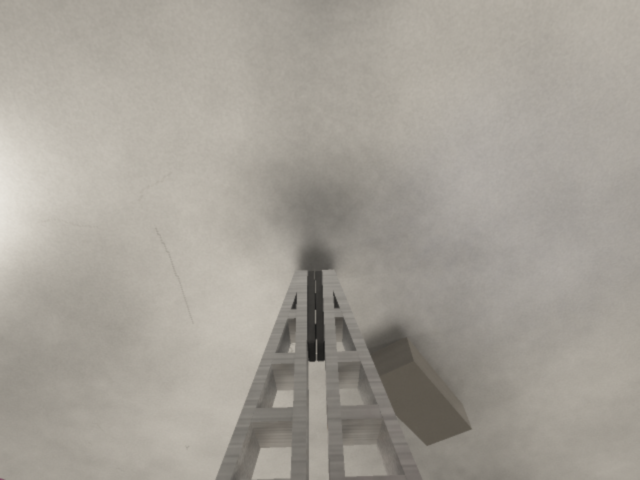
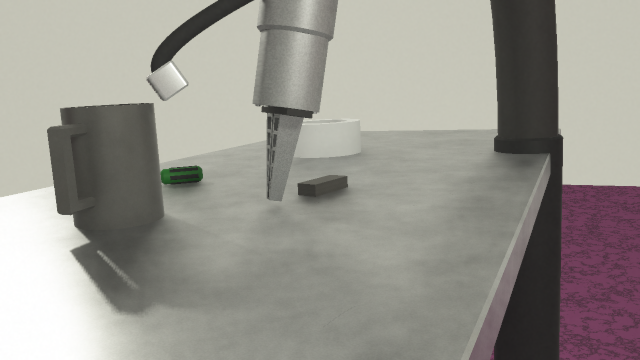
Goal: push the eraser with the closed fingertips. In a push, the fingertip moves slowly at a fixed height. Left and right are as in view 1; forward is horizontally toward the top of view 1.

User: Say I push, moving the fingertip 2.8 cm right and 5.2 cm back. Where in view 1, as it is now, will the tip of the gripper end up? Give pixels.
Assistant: (385, 381)

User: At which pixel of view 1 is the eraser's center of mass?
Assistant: (417, 395)

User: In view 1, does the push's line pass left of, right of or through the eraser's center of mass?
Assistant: Left of it

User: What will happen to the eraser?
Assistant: It slides, and turns counterclockwise by about 10° (seen from above).
